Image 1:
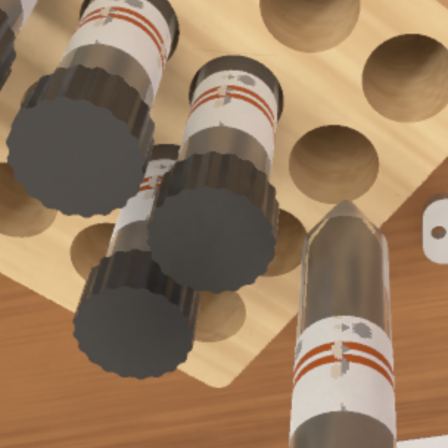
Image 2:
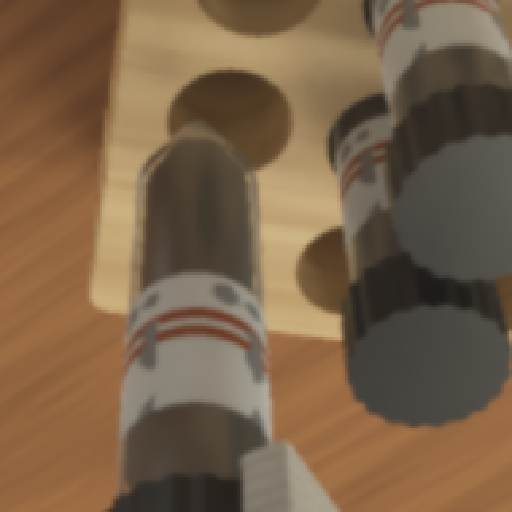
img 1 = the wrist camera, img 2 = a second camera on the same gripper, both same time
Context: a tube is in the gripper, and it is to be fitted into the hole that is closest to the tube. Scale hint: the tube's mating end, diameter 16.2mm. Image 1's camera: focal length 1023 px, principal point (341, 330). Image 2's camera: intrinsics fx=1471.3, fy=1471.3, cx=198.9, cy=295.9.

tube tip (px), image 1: (345, 208)
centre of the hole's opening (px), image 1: (333, 165)
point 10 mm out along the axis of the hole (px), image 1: (333, 191)
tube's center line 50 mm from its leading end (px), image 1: (343, 379)
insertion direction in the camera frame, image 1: [0.00, -0.63, 0.78]
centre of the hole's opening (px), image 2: (229, 124)
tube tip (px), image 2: (197, 132)
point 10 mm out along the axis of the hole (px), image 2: (231, 162)
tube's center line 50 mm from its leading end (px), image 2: (196, 364)
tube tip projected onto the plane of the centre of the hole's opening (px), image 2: (197, 103)
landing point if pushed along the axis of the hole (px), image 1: (345, 188)
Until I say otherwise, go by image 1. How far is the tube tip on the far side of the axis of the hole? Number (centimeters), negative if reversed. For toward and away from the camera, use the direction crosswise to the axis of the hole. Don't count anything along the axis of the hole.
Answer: 0.53
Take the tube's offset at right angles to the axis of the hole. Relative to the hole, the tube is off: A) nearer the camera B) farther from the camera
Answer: B
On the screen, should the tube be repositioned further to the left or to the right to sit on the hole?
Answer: It should be repositioned further to the left.
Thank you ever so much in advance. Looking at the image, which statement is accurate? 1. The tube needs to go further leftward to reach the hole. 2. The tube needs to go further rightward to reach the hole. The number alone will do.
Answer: 1
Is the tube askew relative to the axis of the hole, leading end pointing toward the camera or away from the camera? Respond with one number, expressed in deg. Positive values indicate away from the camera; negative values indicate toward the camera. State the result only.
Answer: -1
